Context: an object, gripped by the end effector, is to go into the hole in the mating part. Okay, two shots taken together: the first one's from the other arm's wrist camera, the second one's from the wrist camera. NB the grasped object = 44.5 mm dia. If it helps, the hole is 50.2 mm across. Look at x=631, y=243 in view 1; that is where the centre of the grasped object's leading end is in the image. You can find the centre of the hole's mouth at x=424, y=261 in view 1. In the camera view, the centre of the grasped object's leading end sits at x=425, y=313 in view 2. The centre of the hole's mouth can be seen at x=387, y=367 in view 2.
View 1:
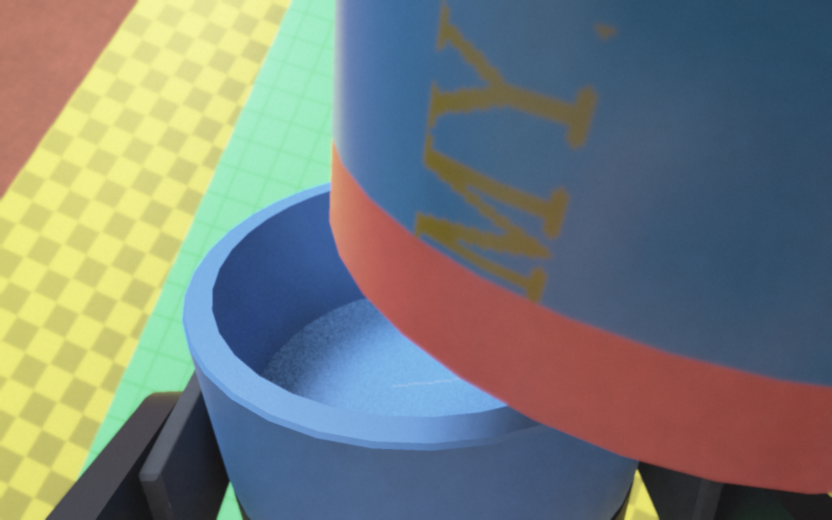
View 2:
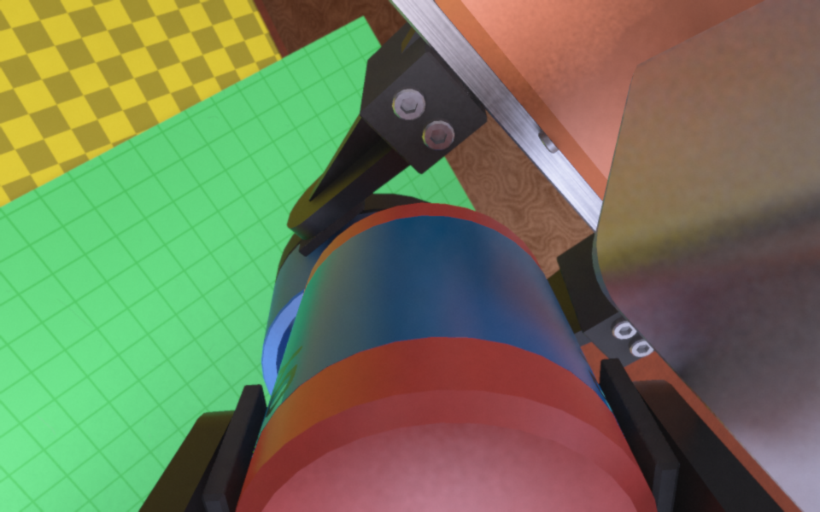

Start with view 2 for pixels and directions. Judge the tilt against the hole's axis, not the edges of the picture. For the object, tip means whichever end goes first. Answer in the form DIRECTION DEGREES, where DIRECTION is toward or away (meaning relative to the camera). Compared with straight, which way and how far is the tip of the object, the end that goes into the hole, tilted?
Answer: away 7.8
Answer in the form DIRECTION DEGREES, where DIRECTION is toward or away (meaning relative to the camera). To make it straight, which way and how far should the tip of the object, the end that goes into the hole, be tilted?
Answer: toward 7.8
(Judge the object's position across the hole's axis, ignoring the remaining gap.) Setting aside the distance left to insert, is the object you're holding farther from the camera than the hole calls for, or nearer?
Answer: Nearer
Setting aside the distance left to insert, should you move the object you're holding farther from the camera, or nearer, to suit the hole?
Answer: Farther
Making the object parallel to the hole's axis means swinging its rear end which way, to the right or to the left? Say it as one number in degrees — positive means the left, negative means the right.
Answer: -3.2
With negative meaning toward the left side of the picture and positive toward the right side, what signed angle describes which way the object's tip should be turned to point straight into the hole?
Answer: -3.2°
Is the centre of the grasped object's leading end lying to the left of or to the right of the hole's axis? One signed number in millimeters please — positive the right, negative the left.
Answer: 9.0
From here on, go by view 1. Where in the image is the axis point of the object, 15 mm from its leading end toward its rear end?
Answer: x=708, y=34
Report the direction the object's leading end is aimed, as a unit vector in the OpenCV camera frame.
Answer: [-0.10, 0.82, 0.56]
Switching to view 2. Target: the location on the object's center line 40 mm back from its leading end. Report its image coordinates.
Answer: x=438, y=481
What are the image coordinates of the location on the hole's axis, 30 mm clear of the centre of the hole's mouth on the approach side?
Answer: x=395, y=478
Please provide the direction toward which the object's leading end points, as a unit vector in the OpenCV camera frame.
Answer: [-0.01, -0.42, 0.91]
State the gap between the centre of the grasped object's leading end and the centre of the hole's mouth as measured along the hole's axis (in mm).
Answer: 15.7 mm
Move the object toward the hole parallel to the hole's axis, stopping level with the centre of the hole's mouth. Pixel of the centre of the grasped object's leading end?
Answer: x=417, y=266
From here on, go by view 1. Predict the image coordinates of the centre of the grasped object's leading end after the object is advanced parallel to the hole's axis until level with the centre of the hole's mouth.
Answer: x=604, y=396
